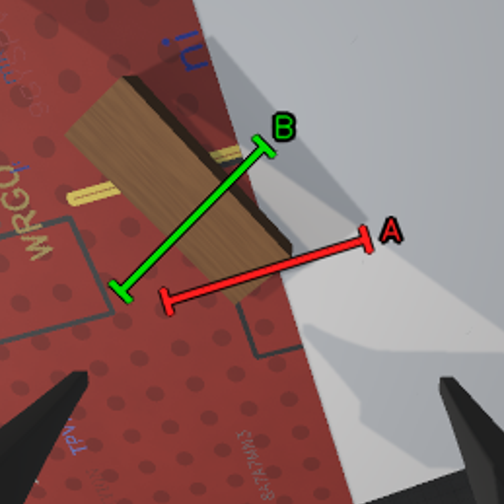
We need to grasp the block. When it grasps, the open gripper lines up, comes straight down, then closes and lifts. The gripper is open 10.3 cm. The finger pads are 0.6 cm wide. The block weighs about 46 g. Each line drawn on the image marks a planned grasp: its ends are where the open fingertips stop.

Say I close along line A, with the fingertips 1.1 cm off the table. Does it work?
No
